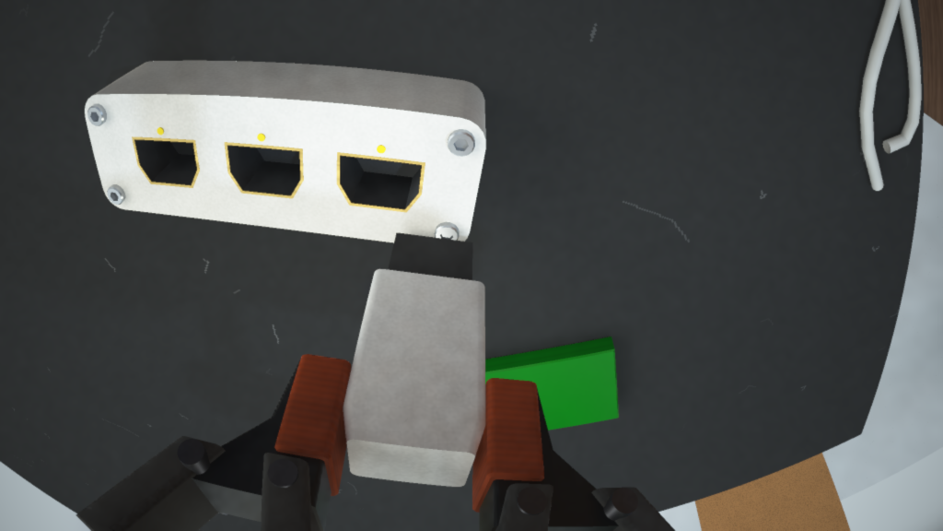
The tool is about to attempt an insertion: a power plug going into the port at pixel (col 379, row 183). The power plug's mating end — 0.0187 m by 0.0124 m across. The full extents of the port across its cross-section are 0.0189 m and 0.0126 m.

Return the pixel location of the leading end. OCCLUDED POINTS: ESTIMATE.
(432, 256)
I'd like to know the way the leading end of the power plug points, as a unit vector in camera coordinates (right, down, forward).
[0.01, -0.64, 0.77]
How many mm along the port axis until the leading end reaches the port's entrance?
2 mm
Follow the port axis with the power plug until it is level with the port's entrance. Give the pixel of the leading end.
(432, 250)
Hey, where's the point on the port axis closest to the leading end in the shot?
(377, 188)
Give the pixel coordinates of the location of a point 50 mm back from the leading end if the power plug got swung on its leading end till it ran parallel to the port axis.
(412, 433)
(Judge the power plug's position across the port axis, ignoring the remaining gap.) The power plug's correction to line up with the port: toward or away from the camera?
Toward
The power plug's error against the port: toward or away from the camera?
Away
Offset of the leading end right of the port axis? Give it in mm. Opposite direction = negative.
16
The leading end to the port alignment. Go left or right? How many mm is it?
left, 16 mm
